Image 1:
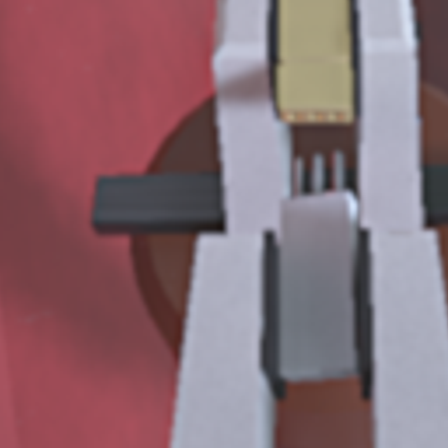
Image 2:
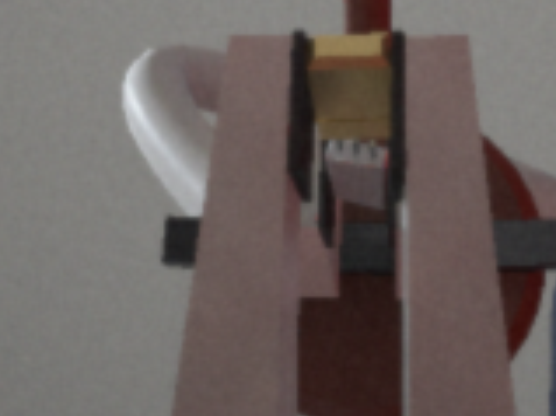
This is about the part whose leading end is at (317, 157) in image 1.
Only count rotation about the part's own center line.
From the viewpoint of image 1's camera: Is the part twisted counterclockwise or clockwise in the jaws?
Counterclockwise
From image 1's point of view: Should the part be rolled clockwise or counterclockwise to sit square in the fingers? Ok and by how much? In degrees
14° clockwise
